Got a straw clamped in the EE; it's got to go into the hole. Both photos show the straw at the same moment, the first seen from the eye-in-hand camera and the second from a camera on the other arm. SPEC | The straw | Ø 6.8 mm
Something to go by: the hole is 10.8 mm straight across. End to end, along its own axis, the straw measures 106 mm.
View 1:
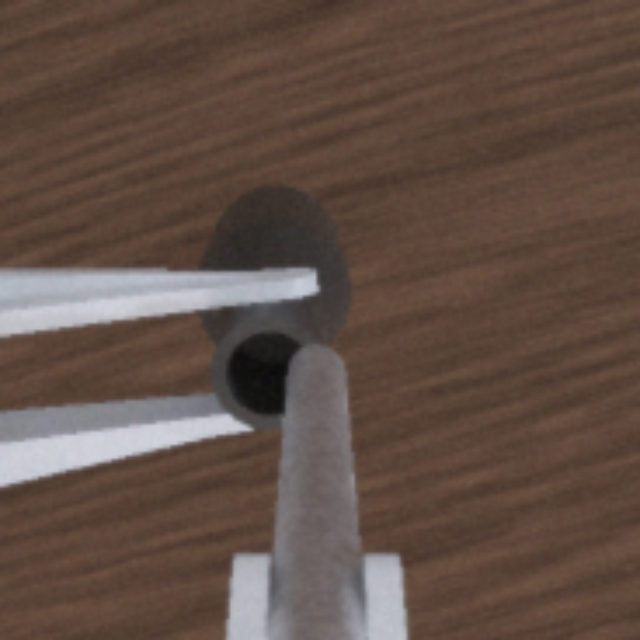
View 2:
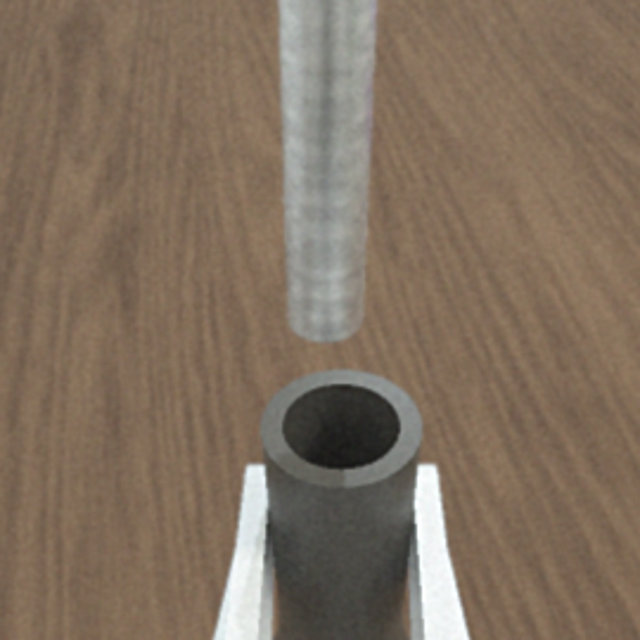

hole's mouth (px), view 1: (269, 374)
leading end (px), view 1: (316, 372)
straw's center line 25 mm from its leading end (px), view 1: (316, 434)
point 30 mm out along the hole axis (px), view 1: (266, 441)
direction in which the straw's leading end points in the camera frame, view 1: [0.00, -0.40, 0.92]
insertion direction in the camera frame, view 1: [-0.02, -0.38, 0.93]
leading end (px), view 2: (325, 316)
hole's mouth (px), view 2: (341, 424)
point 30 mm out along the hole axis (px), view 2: (341, 124)
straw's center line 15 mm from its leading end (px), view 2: (326, 173)
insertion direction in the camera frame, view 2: [0.00, 0.67, 0.74]
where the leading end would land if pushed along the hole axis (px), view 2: (326, 380)
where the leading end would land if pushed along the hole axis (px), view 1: (315, 358)
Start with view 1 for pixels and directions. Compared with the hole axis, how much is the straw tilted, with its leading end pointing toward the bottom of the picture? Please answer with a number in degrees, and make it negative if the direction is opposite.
-1
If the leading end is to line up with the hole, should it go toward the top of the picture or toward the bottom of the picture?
down
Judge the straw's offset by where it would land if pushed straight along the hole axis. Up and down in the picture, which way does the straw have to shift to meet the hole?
Down
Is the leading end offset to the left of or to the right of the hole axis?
right
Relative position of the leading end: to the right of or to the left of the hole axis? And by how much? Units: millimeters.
right, 5.7 mm
